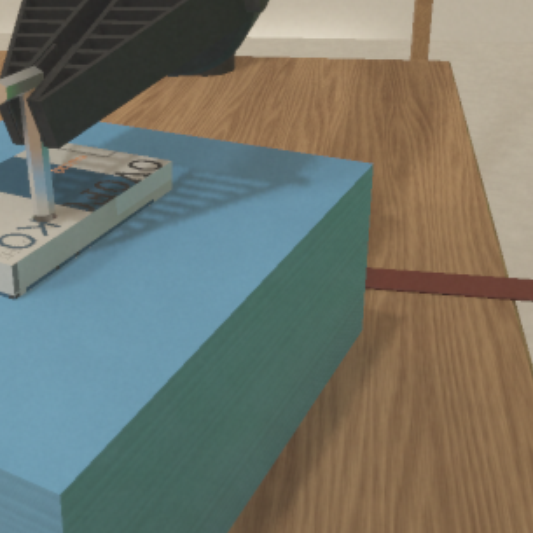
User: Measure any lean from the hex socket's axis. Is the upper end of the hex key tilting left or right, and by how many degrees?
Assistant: Left, 2 degrees
